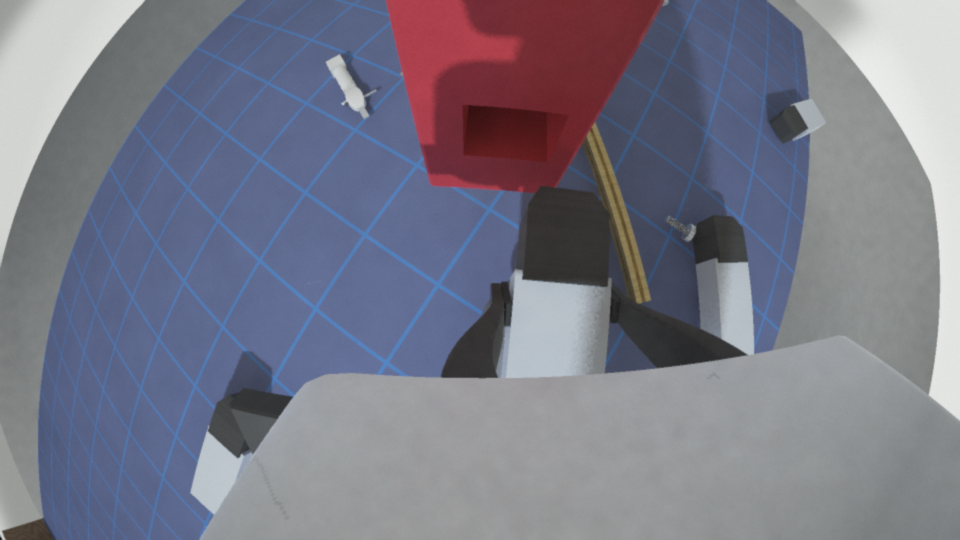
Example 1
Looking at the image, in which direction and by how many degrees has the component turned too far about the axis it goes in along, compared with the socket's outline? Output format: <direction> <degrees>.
counterclockwise 2.1
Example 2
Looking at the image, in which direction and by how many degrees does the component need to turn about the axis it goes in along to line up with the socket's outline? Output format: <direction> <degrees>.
clockwise 2.1
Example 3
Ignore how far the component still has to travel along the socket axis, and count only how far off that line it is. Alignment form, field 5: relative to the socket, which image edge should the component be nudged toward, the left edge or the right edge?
Left edge
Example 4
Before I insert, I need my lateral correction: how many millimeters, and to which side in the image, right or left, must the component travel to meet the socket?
17.2 mm, left
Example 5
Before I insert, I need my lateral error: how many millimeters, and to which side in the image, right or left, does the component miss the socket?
17.2 mm, right
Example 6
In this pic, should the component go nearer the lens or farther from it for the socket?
Nearer
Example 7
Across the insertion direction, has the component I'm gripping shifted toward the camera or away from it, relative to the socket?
It has shifted away from the camera.
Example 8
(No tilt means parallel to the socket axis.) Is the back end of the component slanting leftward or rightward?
It slants leftward.
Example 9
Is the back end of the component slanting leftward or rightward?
It slants leftward.
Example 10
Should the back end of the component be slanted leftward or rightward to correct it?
It should be slanted rightward.
